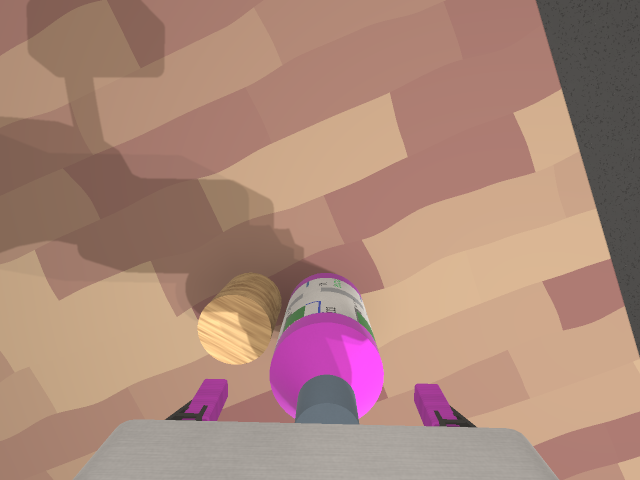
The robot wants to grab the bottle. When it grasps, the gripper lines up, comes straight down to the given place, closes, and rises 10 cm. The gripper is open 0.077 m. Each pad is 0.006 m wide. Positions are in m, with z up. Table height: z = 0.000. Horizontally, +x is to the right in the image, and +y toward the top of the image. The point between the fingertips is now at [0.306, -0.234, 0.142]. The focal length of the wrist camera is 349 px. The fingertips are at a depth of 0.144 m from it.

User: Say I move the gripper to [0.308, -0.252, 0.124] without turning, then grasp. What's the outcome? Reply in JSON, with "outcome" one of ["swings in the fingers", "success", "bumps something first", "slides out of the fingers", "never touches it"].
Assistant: {"outcome": "success"}

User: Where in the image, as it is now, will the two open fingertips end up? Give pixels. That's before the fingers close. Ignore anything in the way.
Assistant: [244, 401] and [406, 405]

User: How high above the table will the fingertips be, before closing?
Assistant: 0.124 m
